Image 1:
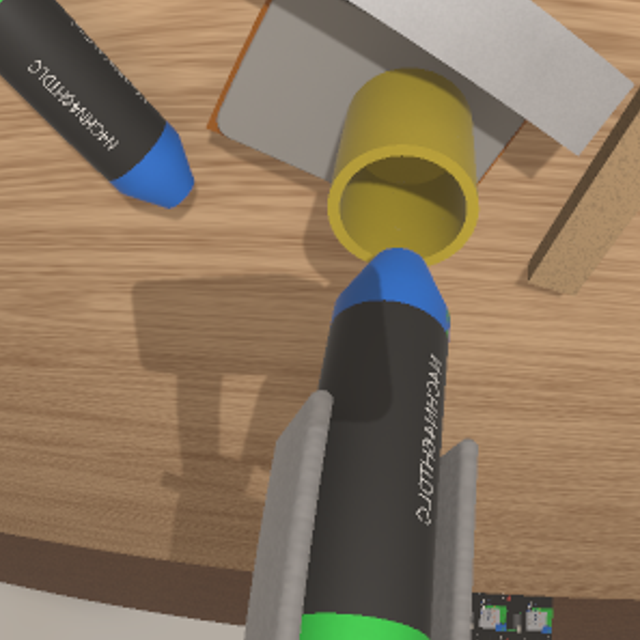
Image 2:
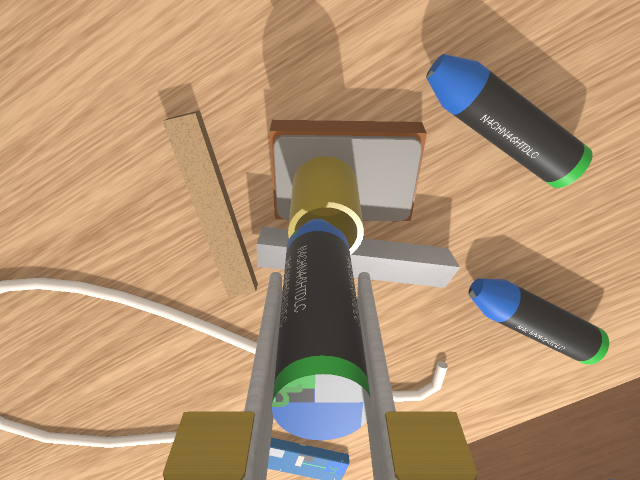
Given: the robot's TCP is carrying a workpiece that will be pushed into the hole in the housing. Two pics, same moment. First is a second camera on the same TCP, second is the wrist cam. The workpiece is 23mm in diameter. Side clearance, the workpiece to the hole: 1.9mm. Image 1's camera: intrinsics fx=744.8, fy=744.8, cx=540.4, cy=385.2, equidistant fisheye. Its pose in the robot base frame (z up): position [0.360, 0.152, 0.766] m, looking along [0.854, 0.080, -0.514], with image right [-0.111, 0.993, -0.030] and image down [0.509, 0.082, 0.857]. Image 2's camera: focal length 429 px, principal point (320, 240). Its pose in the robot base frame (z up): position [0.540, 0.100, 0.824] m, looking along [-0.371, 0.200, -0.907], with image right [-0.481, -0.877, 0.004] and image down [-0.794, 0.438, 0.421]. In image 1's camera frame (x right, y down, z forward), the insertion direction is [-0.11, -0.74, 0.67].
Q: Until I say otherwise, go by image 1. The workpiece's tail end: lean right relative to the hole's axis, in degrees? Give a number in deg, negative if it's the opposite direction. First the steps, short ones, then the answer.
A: Tip at (399, 268)
50 mm back along its center line: (370, 481)
If it were straight, that would be at (392, 464)
The difference has a component of 22.3 px left
At about 6.07 px/mm, that's 22.3 / 6.07 = 3.7 mm
Its tail end leans asin(3.7 / 50) = 4° that way, so its tip points right
=> -4
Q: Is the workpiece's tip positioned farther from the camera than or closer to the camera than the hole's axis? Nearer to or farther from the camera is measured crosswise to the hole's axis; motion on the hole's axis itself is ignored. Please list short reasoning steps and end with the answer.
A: Image 1: tip at (399, 268), hole at (402, 210)
Image 2: tip at (317, 231), hole at (325, 233)
Let g be the gap along the axis, d the offset away from image 1's camera, and s the offset to the right in image 1
s ≈ -0.1 mm
In image 1 it looks 11.9 mm out along the axis: 0.56 g + 0.83 d = 11.9
In image 2 it looks -0.8 mm out along the axis: 0.61 g - 0.72 d + 0.32 s = -0.8
Solving: g = 8.7 mm, d = 8.5 mm
=> farther
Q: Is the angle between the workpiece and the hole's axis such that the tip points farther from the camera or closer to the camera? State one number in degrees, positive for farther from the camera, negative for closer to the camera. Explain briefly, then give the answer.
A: If it were straight, the workpiece would be seen about 39° from end-on
It's seen about 45° from end-on
Its tail end leans 45 - 39 = 6° farther from the camera, so its tip points closer to the camera
=> -6
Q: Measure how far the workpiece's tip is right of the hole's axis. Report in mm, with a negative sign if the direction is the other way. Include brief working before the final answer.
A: Tip at (399, 268), hole at (402, 210)
Gap along the axis ≈ 8.7 mm
Pushed straight in, it lands at (400, 243)
Its miss has a component of 0.5 px left
Scale that way ≈ 4.69 px/mm
Offset = 0.5 / 4.69 = 0.1 mm
=> -0.1
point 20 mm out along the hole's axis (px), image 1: (399, 270)
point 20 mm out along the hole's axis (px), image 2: (326, 265)
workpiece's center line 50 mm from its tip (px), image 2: (319, 315)
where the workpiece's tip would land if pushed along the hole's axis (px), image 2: (317, 218)
